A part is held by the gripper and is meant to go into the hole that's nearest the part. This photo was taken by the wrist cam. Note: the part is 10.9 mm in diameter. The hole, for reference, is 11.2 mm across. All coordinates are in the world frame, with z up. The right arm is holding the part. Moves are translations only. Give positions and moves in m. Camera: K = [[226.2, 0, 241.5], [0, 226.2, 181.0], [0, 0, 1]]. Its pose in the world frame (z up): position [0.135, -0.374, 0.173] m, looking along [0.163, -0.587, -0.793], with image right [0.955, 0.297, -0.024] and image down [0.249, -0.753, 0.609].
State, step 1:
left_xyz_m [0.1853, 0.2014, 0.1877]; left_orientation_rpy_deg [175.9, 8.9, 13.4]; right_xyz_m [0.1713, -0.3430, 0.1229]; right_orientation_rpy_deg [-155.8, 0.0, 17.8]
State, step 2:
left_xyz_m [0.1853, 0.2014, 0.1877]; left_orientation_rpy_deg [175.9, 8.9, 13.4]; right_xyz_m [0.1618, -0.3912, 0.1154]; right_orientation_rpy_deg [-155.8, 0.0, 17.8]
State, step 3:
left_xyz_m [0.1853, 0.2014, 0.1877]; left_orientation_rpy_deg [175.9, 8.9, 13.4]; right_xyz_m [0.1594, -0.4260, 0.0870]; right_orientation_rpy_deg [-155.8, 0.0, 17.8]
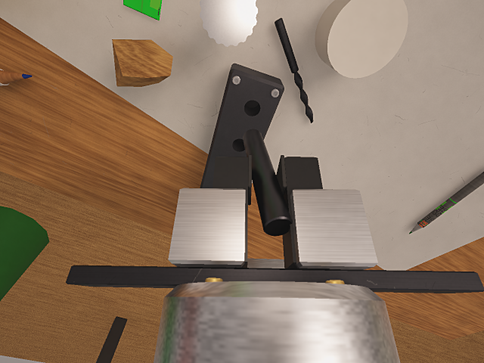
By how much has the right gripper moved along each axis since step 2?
[-0.0024, -0.0348, -0.0284]
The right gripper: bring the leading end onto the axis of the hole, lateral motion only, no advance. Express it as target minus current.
[-0.0007, 0.0036, 0.0000]
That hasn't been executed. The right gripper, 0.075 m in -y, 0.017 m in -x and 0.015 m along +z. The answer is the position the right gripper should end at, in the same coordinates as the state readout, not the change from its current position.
[0.1424, -0.5010, 0.1020]
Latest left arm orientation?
[175.9, 8.9, 13.4]
